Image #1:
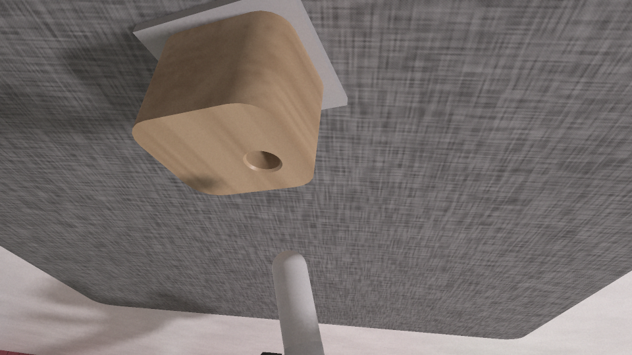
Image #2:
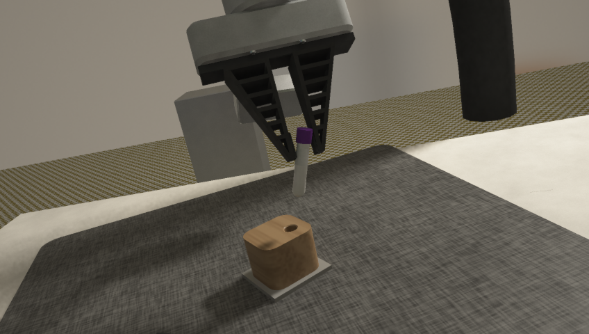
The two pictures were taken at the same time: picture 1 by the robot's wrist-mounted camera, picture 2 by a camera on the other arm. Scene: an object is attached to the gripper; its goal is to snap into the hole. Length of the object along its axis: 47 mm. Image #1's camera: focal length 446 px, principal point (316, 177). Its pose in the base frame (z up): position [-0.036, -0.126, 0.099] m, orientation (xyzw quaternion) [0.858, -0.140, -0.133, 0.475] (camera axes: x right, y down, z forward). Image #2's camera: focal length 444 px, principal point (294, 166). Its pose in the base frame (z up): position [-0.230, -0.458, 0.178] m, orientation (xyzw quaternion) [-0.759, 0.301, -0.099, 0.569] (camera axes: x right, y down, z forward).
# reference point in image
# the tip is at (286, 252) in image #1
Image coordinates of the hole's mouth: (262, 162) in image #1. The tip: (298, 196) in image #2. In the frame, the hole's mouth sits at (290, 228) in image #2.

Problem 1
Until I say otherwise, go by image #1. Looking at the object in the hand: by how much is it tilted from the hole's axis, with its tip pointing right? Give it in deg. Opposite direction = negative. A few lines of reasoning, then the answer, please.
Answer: Tip at (286, 252)
20 mm back along its center line: (300, 333)
If it were straight, that would be at (275, 334)
The difference has a component of 25.0 px right
At about 4.38 px/mm, that's 25.0 / 4.38 = 5.7 mm
Its back end leans asin(5.7 / 20) = 17° that way, so its tip points left
Answer: -17
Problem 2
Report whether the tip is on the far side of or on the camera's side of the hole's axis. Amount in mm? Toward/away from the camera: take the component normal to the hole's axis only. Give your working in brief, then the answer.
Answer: Image #1: tip at (286, 252), hole at (262, 162)
Image #2: tip at (298, 196), hole at (290, 228)
Let g be the gap along the axis, d the offset away from image #1's camera, and s the offset to the right in image #1
s ≈ 9.9 mm
In image #1 it looks 21.1 mm out along the axis: 0.85 g + 0.53 d - 0.03 s = 21.1
In image #2 it looks 19.6 mm out along the axis: 0.89 g - 0.45 d - 0.01 s = 19.6
Solving: g = 23.5 mm, d = 2.7 mm
Answer: 2.7 mm to the far side
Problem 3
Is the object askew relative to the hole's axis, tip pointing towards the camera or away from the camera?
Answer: away
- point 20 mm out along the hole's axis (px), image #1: (250, 229)
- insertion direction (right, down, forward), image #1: [0.10, -0.85, 0.51]
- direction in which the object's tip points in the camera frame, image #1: [-0.20, -0.84, 0.51]
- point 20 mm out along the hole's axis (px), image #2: (284, 202)
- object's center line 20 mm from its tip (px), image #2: (300, 168)
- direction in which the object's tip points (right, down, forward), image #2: [-0.09, 0.96, 0.27]
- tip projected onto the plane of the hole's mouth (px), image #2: (304, 226)
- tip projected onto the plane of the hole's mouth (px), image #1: (297, 172)
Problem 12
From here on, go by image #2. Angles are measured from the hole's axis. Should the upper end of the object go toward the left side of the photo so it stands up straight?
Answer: Yes
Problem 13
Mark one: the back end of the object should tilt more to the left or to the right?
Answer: left
